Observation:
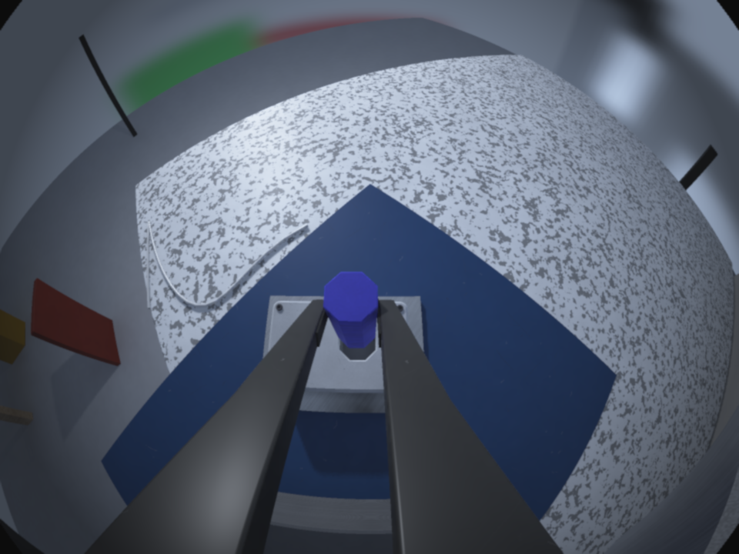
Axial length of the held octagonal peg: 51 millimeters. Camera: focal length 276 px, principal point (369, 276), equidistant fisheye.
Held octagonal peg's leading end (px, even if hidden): (356, 330)
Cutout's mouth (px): (357, 342)
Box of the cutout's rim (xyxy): [339, 324, 375, 360]
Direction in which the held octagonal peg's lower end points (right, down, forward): [0.00, 0.43, 0.90]
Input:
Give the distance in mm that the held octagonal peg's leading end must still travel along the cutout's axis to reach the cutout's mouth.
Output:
Can't tell exactly from nearly end-on: probably 11 to 30 mm. A look from the side would help.
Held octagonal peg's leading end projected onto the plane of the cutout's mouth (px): (358, 340)
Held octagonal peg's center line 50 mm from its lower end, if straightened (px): (350, 297)
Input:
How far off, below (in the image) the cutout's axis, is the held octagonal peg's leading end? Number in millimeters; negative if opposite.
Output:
-1.2
